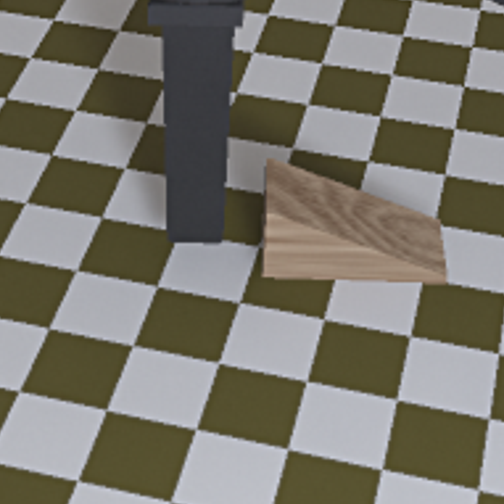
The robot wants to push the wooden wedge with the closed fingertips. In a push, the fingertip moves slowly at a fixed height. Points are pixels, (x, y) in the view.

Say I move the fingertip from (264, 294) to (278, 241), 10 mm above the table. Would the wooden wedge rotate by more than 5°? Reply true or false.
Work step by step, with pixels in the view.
In the view, it goes mostly up.
The center of mass is at (330, 229).
The push's line passes left of the center of mass.
Pushing up, left of the center of mass, turns it clockwise.
Answer: true
